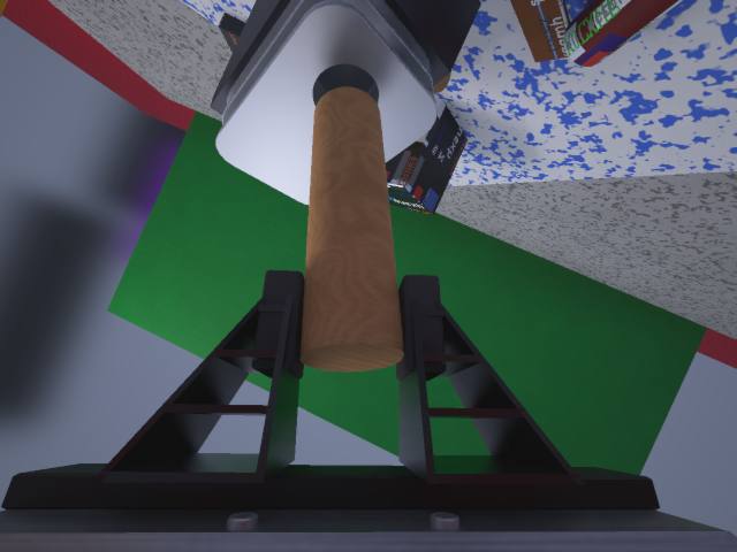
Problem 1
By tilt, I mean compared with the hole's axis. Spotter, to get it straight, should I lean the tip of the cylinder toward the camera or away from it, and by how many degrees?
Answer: Toward the camera, 3°
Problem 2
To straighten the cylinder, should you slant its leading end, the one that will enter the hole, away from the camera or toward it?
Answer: toward
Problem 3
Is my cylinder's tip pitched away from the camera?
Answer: Yes.
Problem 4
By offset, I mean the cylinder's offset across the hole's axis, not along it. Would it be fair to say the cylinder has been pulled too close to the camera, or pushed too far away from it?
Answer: pushed
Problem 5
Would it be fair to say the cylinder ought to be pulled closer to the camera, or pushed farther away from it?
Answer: pulled
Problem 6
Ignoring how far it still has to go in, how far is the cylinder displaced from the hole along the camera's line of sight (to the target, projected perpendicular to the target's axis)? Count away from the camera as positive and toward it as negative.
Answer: +0.8 mm
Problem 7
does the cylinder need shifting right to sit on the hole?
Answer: no
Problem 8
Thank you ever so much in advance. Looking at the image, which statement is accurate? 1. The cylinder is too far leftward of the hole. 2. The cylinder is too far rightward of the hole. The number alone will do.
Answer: 2
